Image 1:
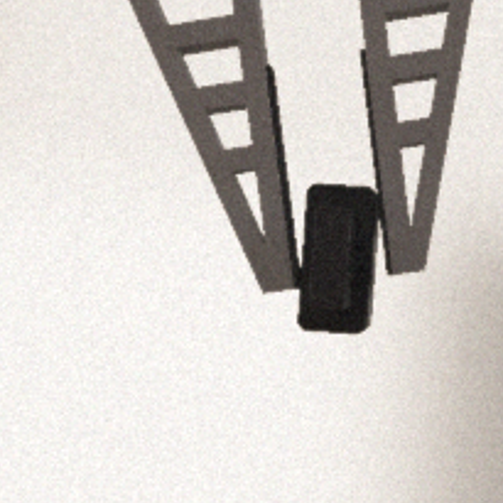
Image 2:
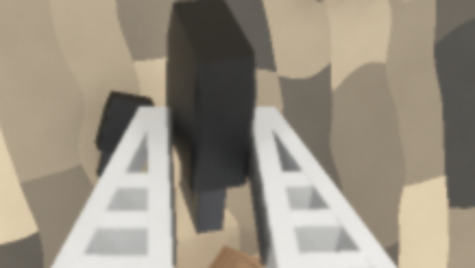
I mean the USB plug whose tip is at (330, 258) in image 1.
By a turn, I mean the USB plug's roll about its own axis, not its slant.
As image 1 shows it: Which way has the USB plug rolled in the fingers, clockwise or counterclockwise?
Clockwise

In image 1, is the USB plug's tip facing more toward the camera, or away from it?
Toward
